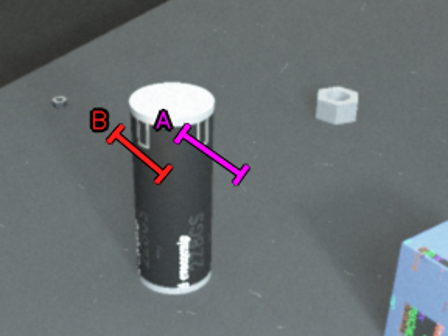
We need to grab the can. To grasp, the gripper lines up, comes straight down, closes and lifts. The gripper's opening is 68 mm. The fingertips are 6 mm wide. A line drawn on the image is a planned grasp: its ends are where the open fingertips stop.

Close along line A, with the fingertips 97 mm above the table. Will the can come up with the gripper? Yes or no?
No
